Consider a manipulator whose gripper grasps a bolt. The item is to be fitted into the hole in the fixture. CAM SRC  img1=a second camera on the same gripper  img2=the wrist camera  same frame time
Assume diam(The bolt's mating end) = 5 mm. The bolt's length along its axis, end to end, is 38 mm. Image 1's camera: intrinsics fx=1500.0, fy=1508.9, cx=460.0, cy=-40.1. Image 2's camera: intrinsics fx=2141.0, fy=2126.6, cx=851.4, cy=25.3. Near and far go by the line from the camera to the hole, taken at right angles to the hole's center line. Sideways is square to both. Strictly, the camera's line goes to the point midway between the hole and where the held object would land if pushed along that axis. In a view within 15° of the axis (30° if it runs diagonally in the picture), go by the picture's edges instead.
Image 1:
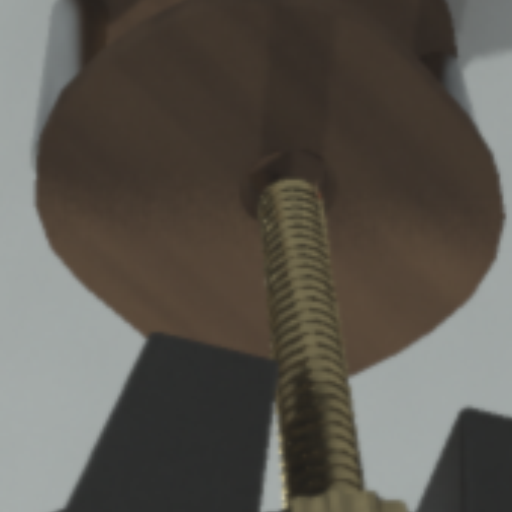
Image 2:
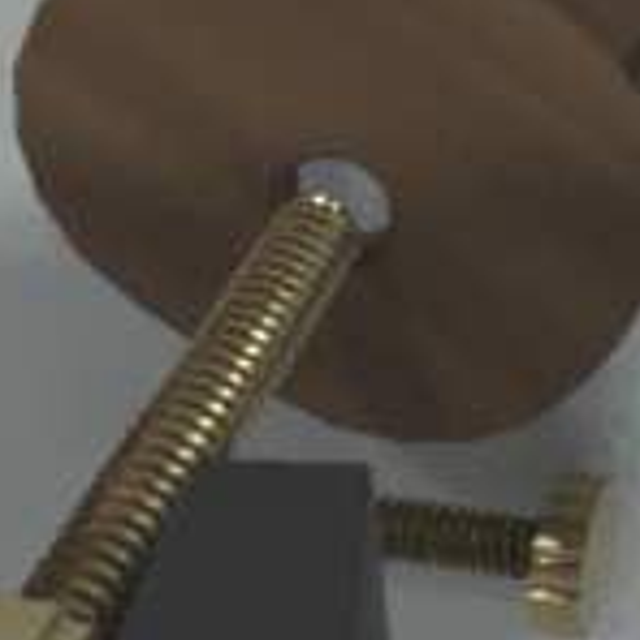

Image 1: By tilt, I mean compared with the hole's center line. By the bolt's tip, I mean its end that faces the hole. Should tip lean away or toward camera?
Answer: toward
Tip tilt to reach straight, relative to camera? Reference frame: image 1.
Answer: 2.0° toward the camera.
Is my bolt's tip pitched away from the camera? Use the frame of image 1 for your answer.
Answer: Yes.
